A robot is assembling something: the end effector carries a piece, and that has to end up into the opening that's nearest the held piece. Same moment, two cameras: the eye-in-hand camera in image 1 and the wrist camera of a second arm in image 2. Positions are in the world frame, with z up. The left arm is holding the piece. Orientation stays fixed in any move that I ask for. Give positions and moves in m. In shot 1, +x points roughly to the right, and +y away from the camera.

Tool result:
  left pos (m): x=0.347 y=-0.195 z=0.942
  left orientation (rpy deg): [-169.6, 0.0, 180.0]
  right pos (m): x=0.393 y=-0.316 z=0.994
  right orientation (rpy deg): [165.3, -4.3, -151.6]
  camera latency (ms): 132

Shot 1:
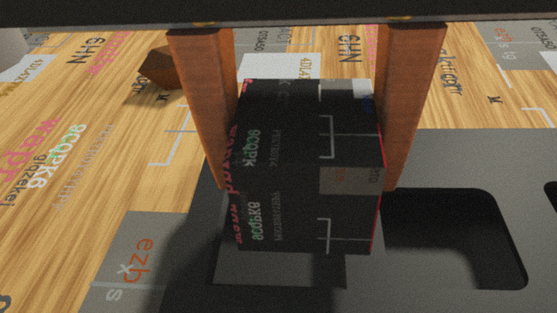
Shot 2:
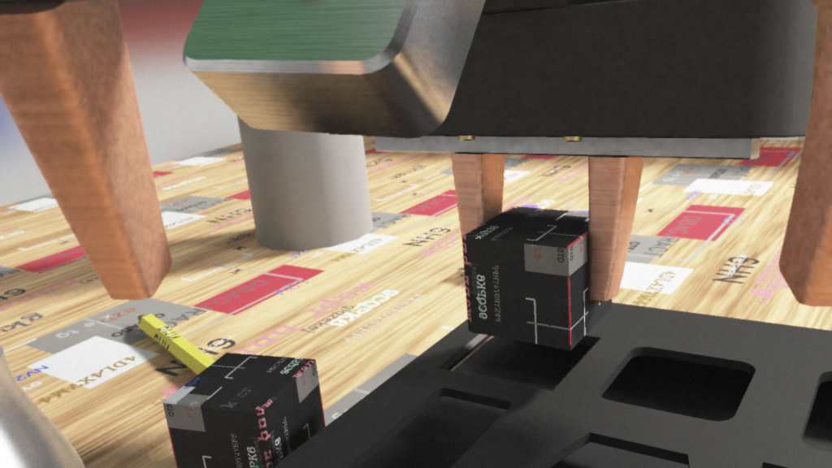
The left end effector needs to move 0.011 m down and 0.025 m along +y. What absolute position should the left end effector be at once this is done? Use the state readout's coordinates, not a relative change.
x=0.347 y=-0.170 z=0.931
